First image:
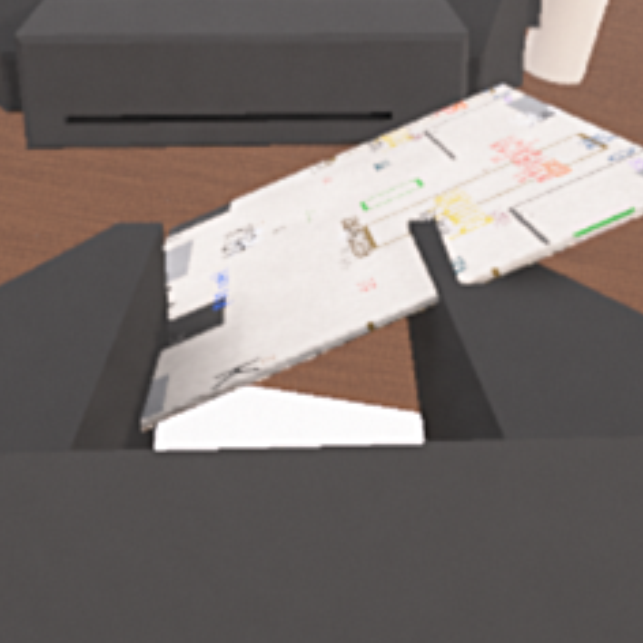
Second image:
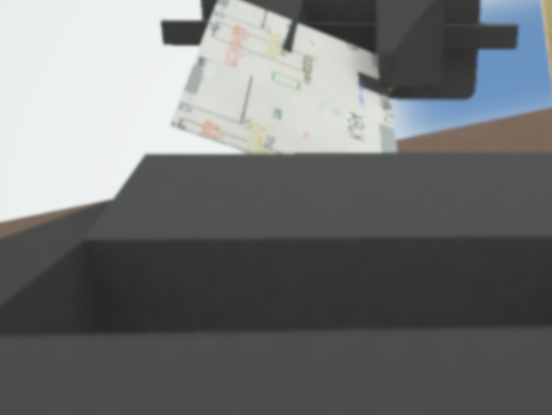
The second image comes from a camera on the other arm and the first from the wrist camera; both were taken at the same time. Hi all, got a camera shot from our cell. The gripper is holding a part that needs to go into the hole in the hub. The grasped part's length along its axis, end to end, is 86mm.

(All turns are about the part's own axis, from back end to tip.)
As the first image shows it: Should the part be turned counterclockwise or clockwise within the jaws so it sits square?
clockwise
